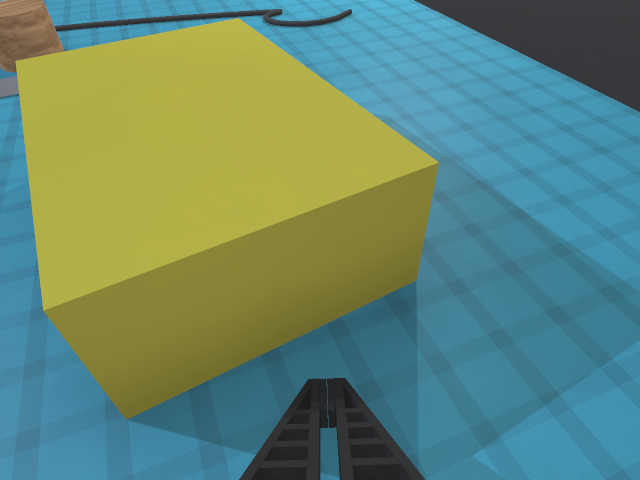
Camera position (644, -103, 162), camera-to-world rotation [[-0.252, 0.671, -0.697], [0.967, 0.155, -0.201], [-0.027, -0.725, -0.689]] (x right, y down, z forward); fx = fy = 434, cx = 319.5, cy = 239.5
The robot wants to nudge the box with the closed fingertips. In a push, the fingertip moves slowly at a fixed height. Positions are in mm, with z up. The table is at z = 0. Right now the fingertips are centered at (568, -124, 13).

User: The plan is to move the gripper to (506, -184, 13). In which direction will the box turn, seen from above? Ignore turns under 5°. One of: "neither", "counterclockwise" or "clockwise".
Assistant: neither

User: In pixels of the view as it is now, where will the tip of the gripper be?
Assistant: (238, 244)
